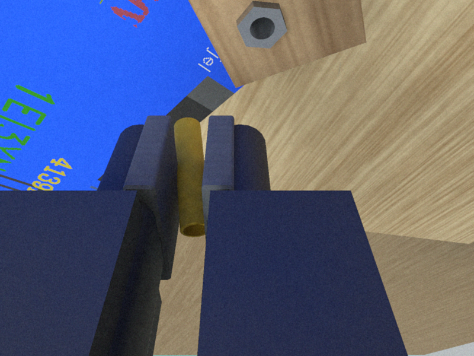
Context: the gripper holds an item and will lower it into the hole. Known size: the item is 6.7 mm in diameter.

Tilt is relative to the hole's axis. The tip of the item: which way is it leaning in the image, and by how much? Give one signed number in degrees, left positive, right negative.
4°
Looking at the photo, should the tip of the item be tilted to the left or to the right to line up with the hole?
To the right.
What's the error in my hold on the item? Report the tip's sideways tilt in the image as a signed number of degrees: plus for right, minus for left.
-4°
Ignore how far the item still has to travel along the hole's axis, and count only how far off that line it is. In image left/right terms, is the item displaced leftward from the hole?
Yes
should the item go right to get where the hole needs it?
yes
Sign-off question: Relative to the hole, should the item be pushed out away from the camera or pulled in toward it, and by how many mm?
In toward the camera, 4 mm
